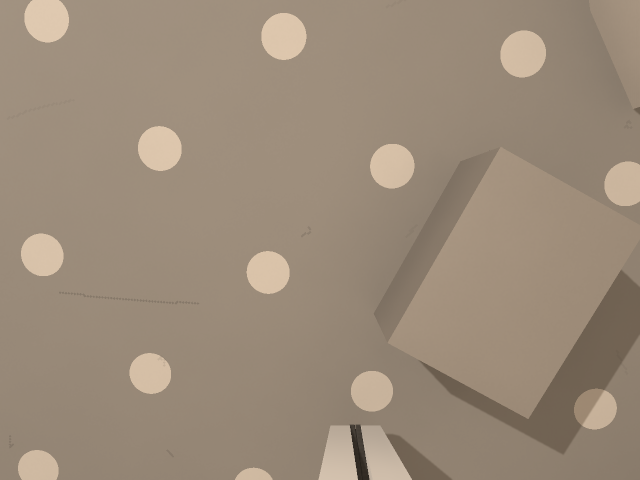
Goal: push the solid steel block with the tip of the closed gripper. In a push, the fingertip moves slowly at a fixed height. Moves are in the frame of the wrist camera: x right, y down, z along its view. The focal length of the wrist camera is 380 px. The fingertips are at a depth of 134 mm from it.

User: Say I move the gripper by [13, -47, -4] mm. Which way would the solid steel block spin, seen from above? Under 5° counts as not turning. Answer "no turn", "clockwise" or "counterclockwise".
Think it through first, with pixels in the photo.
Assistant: The push goes from [354, 432] to [395, 301].
In the photo, it goes mostly up.
The center of mass is at [490, 277]. Projected to the push's height, it's at [481, 273].
The push's line passes left of the center of mass.
Pushing up, left of the center of mass, turns it clockwise.
Answer: clockwise

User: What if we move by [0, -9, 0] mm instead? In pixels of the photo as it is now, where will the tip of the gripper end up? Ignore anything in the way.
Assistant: [354, 407]

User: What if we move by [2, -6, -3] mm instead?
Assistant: [360, 420]
